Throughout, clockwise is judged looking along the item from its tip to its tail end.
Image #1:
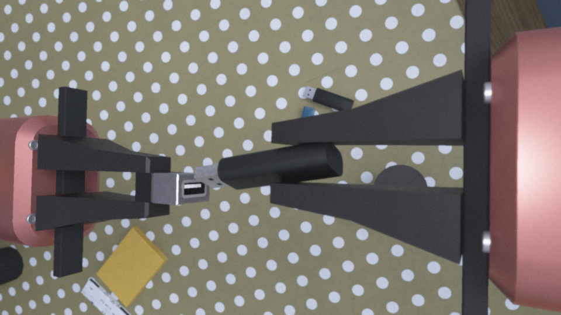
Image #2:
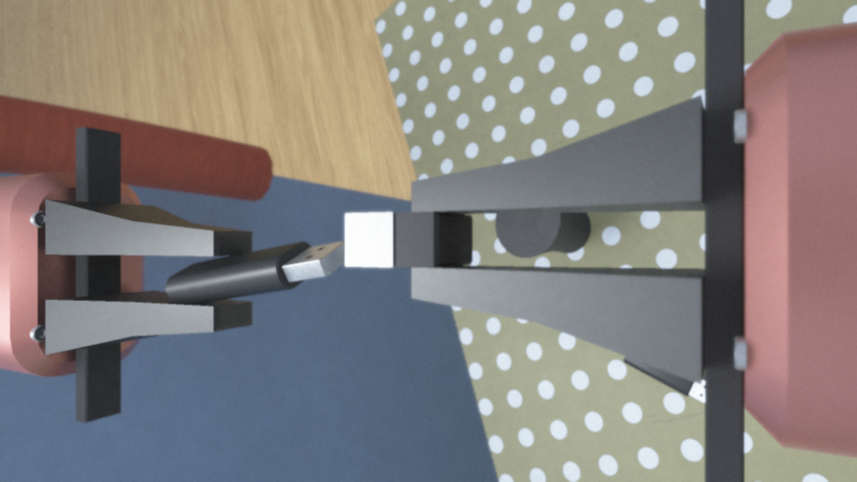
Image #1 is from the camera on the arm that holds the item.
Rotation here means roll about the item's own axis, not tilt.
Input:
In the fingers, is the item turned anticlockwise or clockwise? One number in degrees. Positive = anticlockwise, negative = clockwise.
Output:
22
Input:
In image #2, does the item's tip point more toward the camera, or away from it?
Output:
Toward
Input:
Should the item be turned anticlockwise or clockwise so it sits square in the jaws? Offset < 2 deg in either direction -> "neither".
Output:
Clockwise
